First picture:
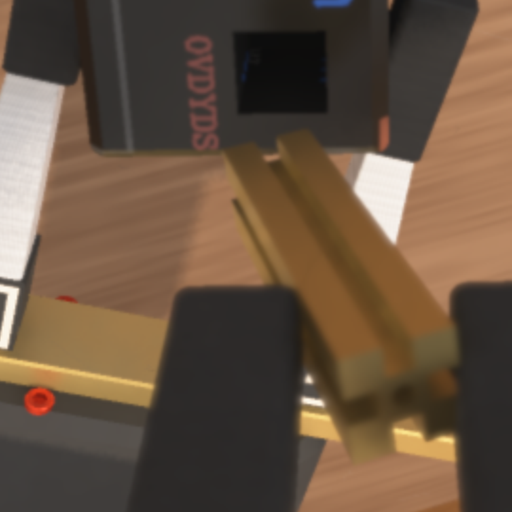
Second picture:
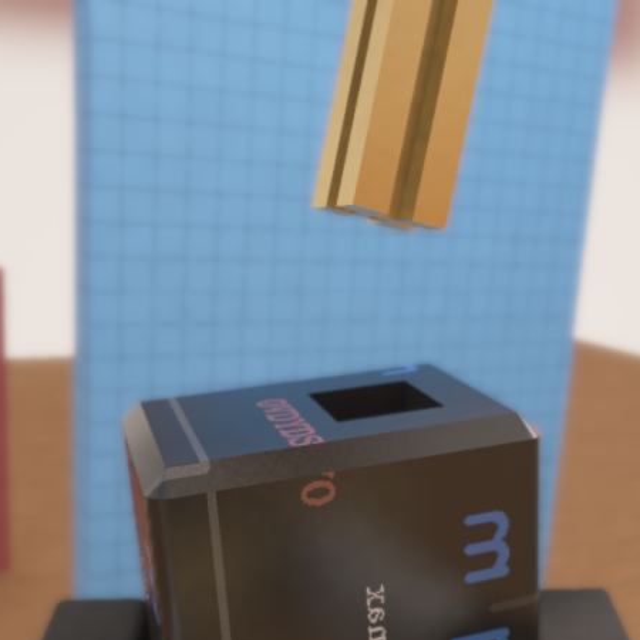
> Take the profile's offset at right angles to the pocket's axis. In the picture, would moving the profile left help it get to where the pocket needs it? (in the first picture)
Yes
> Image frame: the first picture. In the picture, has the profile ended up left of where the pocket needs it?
No
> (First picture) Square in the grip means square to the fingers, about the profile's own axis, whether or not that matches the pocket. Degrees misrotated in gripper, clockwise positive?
-7°
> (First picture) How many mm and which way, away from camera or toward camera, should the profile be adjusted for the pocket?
3.8 mm toward the camera.
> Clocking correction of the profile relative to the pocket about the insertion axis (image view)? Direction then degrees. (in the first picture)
CW 6 deg
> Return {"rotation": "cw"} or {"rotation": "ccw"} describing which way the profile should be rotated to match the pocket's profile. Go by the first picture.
{"rotation": "cw"}
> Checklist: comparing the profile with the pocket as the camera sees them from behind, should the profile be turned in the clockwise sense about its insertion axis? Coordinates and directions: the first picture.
Yes
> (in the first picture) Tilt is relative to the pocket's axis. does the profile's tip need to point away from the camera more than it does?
no
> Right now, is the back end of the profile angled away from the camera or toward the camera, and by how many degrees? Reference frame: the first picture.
Toward the camera, 10 degrees
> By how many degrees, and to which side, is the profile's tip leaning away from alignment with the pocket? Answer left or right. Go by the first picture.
16 degrees, left
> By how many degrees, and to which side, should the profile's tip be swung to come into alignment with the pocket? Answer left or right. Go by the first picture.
16 degrees, right
